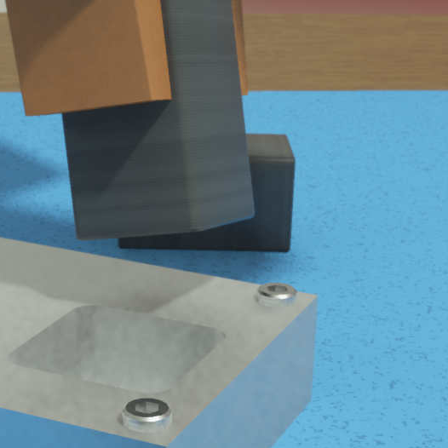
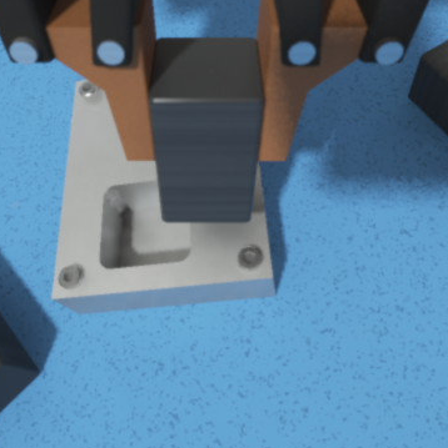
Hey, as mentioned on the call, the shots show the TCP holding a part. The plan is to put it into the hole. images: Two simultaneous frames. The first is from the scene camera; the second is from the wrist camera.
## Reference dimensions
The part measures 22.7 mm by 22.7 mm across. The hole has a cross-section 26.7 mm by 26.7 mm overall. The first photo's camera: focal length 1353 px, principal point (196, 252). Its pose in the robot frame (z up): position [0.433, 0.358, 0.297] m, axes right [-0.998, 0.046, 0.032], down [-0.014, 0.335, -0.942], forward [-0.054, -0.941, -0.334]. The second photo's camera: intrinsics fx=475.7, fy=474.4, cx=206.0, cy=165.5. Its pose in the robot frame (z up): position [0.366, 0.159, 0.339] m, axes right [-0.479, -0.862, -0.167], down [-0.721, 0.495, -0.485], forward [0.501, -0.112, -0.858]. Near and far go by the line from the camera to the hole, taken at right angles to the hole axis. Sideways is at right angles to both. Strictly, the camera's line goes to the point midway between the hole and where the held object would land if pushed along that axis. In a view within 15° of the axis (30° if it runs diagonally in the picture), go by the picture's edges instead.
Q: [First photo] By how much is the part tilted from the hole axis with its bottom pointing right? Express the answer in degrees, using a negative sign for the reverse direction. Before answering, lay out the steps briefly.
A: Bottom at (167, 228)
10 mm back along its center line: (160, 168)
If it were straight, that would be at (169, 170)
The difference has a component of 8.3 px left
At about 6.15 px/mm, that's 8.3 / 6.15 = 1.3 mm
Its top leans asin(1.3 / 10) = 7° that way, so its bottom points right
Answer: 7

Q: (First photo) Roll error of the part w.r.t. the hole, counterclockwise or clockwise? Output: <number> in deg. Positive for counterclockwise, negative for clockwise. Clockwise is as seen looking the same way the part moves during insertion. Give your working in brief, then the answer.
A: Across its bottom, its midline runs from (110, 233) to (227, 224)
Matched to the hole, that would run from (109, 233) to (228, 223)
So it's rolled about 2° clockwise
Answer: -2

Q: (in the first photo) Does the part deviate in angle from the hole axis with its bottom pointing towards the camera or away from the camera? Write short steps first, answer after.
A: If it were straight, the part would be seen about 71° from end-on
It's seen about 86° from end-on
Its top leans 86 - 71 = 15° away from the camera, so its bottom points towards the camera
Answer: towards

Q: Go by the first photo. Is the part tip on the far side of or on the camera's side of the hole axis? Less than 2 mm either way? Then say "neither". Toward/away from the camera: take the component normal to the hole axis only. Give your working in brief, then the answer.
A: The first photo: bottom at (167, 228), hole at (119, 345)
The second photo: bottom at (206, 189), hole at (145, 221)
Let g be the gap along the axis, d the offset away from the first photo's camera, and s the offset to the right in the first photo
s ≈ 7.3 mm
In the first photo it looks 19.2 mm out along the axis: 0.92 g + 0.4 d - 0.01 s = 19.2
In the second photo it looks 18.1 mm across the axis (right is positive): 0.99 d - 0.13 s = 18.1
Solving: g = 12.6 mm, d = 19.2 mm
Answer: far side
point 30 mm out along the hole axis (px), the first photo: (121, 157)
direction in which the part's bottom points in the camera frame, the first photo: [0.11, 0.99, 0.08]
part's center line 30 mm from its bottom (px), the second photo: (206, 101)
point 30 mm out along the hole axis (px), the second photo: (110, 173)
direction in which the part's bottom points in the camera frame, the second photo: [0.00, 0.69, 0.73]
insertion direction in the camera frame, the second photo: [0.17, 0.49, 0.86]
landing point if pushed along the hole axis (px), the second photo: (213, 208)
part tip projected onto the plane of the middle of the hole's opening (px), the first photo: (165, 300)
